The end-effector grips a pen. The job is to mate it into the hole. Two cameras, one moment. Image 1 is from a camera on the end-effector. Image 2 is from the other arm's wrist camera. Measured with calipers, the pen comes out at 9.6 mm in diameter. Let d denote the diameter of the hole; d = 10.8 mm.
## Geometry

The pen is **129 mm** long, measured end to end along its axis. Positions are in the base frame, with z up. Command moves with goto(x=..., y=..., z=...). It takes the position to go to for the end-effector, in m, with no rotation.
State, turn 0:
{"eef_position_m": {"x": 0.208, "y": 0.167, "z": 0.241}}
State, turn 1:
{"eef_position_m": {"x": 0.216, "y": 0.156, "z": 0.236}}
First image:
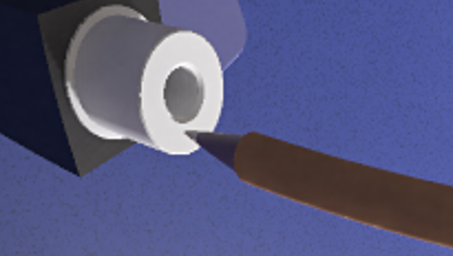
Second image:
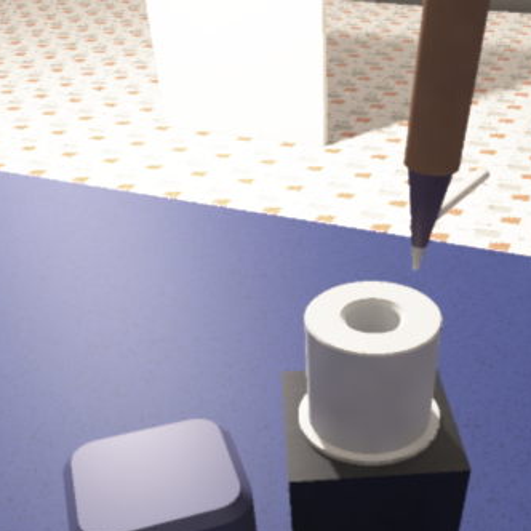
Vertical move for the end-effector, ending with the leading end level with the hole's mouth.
goto(x=0.216, y=0.156, z=0.229)
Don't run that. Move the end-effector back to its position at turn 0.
goto(x=0.208, y=0.167, z=0.241)
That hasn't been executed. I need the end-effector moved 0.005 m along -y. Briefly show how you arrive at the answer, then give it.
Now at {"x": 0.216, "y": 0.156, "z": 0.236}
Move by {"x": 0.000, "y": -0.005, "z": 0.000}
x: 0.216 + 0.000 = 0.216
y: 0.156 - 0.005 = 0.151
z: 0.236 + 0.000 = 0.236
Answer: goto(x=0.216, y=0.151, z=0.236)
